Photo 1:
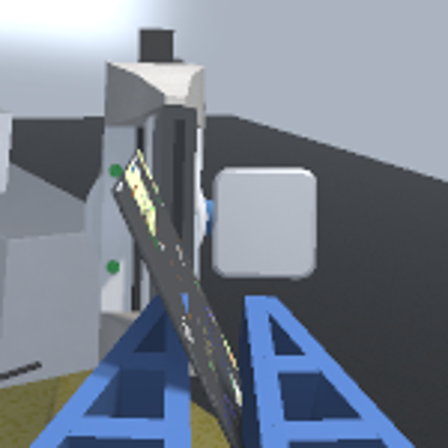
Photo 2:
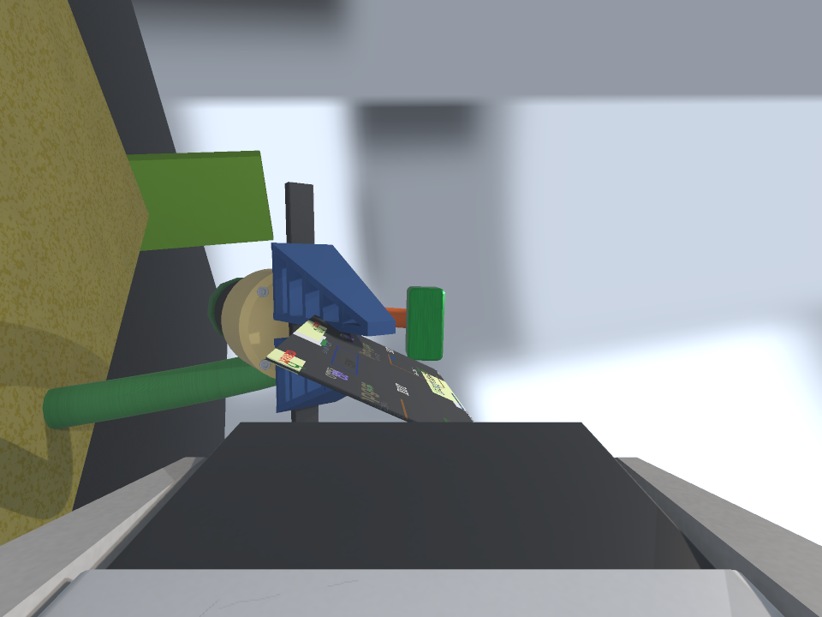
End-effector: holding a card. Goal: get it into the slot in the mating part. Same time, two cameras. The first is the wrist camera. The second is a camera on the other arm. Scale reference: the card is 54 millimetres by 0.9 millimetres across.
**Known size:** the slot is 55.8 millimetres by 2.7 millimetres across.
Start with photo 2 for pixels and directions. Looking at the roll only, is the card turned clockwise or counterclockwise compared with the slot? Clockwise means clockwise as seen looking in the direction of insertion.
Counterclockwise

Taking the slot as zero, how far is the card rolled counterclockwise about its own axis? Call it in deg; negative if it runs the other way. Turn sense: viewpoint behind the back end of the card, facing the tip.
26

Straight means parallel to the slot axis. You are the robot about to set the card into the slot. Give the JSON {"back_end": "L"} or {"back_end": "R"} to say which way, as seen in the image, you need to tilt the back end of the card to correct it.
{"back_end": "R"}

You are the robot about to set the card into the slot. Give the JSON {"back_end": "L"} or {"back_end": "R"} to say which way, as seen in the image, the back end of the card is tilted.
{"back_end": "L"}

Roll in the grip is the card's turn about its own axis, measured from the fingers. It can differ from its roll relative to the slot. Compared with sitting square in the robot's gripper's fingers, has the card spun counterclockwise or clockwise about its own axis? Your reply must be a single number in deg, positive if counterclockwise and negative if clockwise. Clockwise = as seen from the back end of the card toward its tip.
26

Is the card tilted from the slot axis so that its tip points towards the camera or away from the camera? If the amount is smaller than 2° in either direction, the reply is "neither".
Towards

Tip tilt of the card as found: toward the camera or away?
As found, the tip is tilted 5° toward the camera.
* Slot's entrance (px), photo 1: (177,233)
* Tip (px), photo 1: (186,258)
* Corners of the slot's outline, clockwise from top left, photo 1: (174,119), (185,119), (179,346), (168,346)
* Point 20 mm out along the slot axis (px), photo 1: (185,238)
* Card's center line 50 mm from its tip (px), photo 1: (193,312)
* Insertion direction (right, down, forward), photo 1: [-0.06, 0.08, 0.99]
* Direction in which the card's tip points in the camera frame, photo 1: [0.02, -0.02, 1.00]
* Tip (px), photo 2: (387,411)
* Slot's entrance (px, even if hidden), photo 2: (410,444)
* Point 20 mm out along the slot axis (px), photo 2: (410,402)
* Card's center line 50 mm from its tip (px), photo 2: (379,362)
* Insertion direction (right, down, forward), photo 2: [0.00, 0.16, -0.99]
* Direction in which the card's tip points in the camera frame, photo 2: [0.10, 0.08, -0.99]
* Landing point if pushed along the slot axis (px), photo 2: (383,439)
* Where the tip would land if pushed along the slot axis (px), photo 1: (180,253)

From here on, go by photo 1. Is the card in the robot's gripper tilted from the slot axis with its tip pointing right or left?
Right

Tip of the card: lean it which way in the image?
Left
